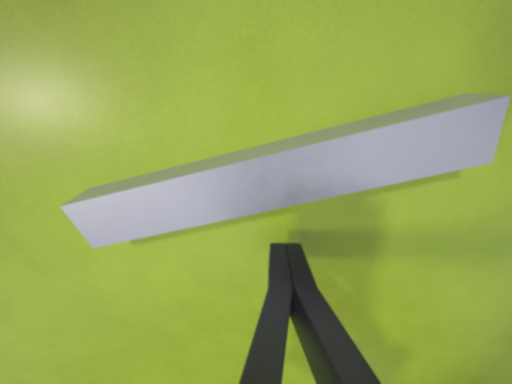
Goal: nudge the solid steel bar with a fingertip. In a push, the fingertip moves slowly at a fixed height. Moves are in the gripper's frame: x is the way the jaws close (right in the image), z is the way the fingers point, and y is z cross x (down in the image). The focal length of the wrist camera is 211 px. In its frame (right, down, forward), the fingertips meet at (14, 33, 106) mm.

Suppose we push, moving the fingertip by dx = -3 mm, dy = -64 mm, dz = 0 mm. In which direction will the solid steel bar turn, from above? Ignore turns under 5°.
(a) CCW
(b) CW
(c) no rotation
a

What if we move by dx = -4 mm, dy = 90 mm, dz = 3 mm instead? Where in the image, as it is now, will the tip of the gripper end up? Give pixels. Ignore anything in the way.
(267, 348)
